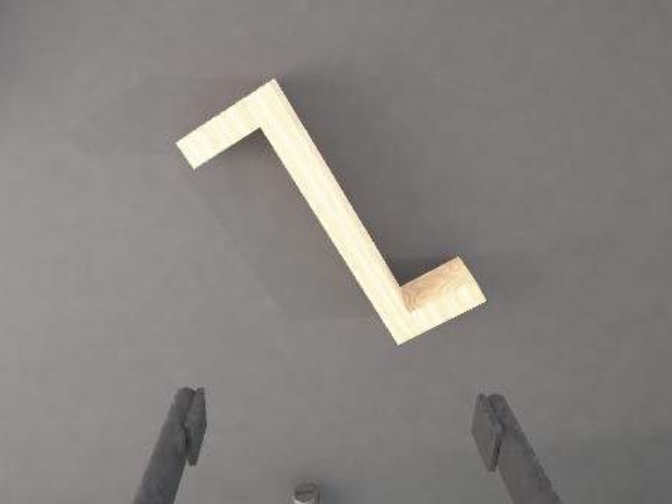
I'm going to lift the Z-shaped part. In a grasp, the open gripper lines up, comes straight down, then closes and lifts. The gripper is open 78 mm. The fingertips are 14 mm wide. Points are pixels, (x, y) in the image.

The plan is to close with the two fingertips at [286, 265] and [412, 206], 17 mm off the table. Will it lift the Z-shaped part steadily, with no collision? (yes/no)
yes
